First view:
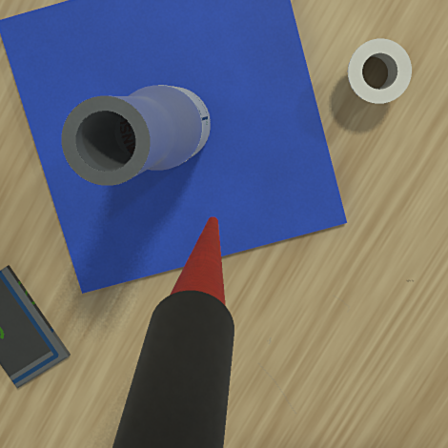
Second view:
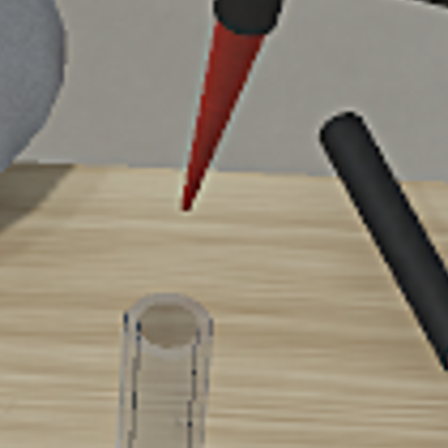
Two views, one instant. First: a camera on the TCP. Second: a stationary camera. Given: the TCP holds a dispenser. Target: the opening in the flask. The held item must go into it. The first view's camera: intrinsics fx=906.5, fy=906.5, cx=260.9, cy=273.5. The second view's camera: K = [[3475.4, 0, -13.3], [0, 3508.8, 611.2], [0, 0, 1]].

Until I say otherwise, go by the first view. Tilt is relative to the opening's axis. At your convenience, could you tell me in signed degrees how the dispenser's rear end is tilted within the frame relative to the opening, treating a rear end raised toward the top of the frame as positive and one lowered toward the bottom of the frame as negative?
-12°
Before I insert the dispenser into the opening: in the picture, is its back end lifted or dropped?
Dropped
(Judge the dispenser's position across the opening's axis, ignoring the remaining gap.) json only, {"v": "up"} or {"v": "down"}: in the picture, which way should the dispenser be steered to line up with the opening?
{"v": "up"}
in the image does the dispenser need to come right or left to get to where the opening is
left
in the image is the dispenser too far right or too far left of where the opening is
too far right
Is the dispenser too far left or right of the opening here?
right
